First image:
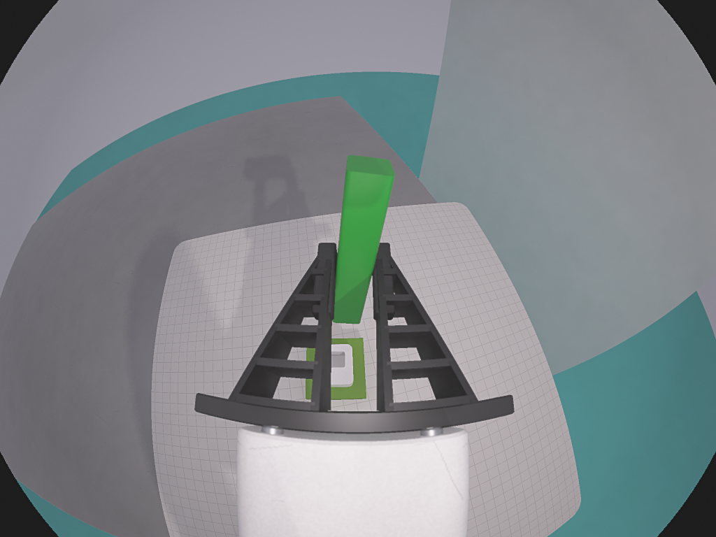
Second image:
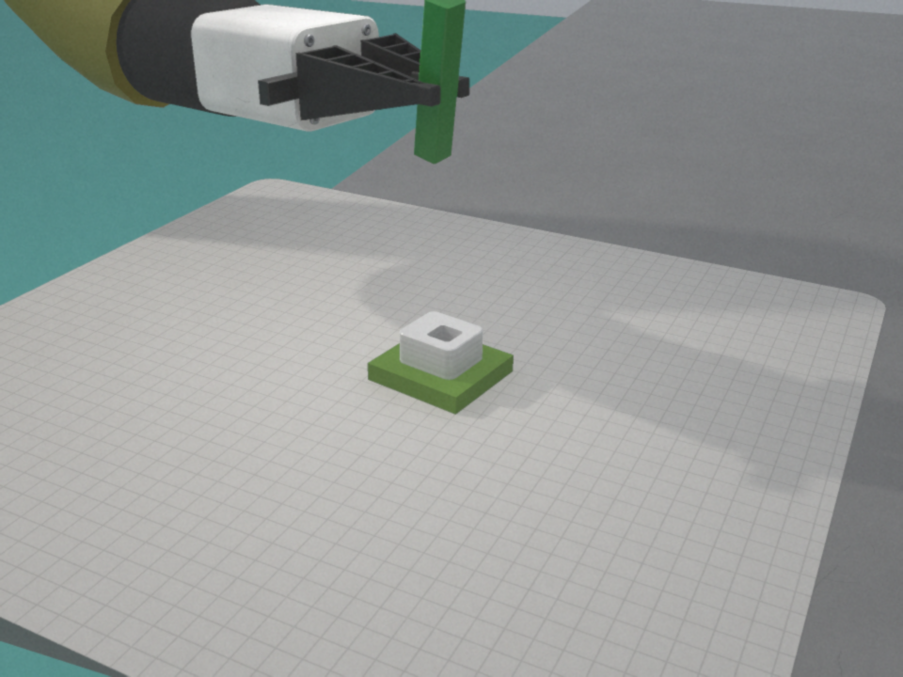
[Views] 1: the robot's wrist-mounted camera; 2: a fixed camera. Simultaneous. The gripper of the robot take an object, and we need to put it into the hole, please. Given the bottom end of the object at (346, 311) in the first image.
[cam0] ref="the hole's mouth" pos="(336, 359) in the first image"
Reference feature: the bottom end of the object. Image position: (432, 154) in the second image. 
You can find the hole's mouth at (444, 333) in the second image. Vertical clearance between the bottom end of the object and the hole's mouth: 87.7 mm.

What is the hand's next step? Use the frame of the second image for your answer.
Tilt the object's rear end 4° left and 11° farther from the camera, pivoting on its tip. Turn it 3° counterclockwise, as seen from its rear end. Shift the object 5.8 mm right and 7.0 mm farther from the camera. Then guide it straight in.
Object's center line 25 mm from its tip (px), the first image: (352, 271)
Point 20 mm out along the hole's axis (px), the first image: (334, 352)
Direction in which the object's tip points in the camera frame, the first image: [-0.12, 0.70, 0.71]
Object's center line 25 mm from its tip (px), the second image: (437, 98)
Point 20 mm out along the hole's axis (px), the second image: (445, 294)
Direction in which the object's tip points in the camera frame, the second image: [-0.09, 0.77, 0.63]
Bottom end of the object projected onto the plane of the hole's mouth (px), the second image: (432, 340)
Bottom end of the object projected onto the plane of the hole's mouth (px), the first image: (348, 359)
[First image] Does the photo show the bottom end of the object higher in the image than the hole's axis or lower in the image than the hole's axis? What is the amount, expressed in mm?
0.1 mm lower
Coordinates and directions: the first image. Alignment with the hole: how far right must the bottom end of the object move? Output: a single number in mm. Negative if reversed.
-9.1
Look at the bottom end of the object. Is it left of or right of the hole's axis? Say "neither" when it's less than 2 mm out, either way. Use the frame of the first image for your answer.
Right
